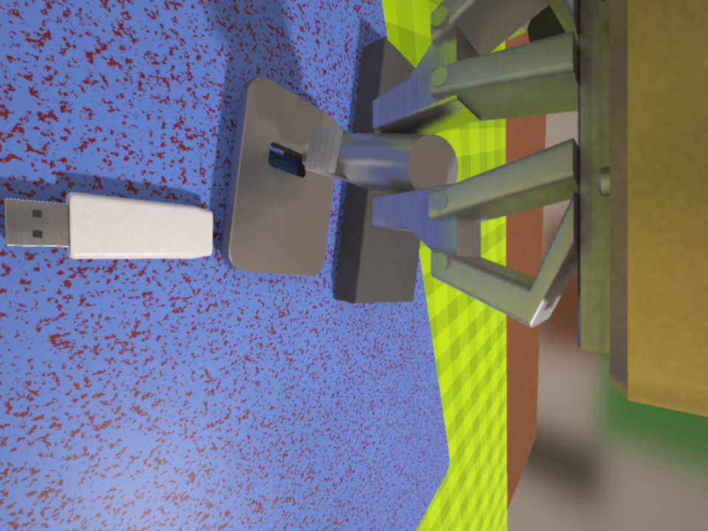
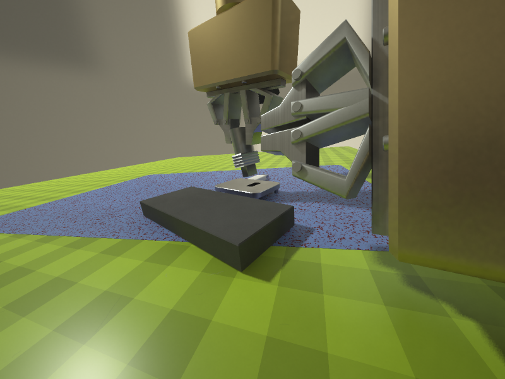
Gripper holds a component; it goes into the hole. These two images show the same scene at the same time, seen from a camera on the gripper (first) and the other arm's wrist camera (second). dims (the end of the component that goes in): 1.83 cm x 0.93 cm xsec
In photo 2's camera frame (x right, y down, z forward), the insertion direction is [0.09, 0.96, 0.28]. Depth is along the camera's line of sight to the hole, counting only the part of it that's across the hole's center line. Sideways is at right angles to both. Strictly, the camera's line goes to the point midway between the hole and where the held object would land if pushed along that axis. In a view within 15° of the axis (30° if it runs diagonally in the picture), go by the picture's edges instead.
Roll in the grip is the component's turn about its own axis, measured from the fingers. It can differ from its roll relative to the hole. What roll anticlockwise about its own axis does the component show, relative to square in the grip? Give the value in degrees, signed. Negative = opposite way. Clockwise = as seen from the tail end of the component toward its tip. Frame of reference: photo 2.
0
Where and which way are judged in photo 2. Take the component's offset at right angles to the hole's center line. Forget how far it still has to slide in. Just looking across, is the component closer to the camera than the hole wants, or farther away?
closer
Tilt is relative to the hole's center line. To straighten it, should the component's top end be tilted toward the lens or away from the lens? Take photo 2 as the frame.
Toward the lens, 7 degrees.
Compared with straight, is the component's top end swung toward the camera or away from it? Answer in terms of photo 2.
The top end is swung away from the camera.
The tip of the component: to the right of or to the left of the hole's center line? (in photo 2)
left
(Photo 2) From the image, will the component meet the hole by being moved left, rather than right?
No
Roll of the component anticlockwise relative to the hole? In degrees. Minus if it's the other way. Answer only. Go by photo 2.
4
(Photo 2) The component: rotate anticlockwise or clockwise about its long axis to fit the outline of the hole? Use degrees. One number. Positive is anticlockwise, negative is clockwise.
-4
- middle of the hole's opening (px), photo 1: (288, 160)
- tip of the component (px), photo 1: (320, 157)
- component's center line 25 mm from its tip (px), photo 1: (365, 162)
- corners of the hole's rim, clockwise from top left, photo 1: (270, 140), (307, 156), (304, 178), (267, 165)
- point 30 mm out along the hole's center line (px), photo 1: (340, 150)
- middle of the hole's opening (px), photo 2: (253, 184)
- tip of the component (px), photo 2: (250, 175)
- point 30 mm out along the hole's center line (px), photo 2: (251, 159)
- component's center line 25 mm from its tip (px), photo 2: (245, 154)
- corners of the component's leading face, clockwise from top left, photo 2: (242, 177), (252, 174), (257, 173), (248, 176)
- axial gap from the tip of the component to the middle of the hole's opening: 12 mm
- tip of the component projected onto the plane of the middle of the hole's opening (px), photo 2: (251, 185)
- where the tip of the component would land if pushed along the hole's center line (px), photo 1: (300, 161)
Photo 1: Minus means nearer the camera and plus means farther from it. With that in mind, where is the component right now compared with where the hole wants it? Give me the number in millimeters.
+6 mm
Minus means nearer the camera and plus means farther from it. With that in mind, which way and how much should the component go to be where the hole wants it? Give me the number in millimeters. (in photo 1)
-6 mm
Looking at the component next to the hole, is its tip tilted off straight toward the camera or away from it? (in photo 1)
Its tip is tilted off away from the camera.
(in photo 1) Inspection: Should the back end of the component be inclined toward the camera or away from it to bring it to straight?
The back end should be inclined 5° away from the camera.
